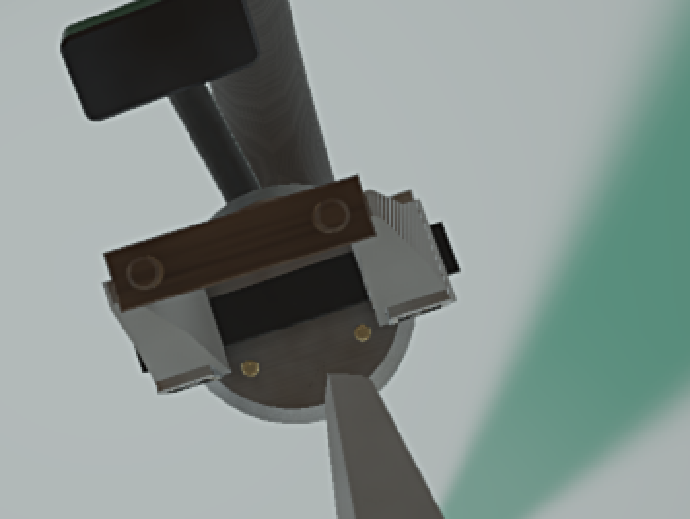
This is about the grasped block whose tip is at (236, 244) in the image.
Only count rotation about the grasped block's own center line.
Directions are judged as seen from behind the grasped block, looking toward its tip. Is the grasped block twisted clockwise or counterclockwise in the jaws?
counterclockwise
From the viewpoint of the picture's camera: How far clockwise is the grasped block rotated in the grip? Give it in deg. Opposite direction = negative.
+2.1
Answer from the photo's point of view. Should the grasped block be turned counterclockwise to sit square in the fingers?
yes
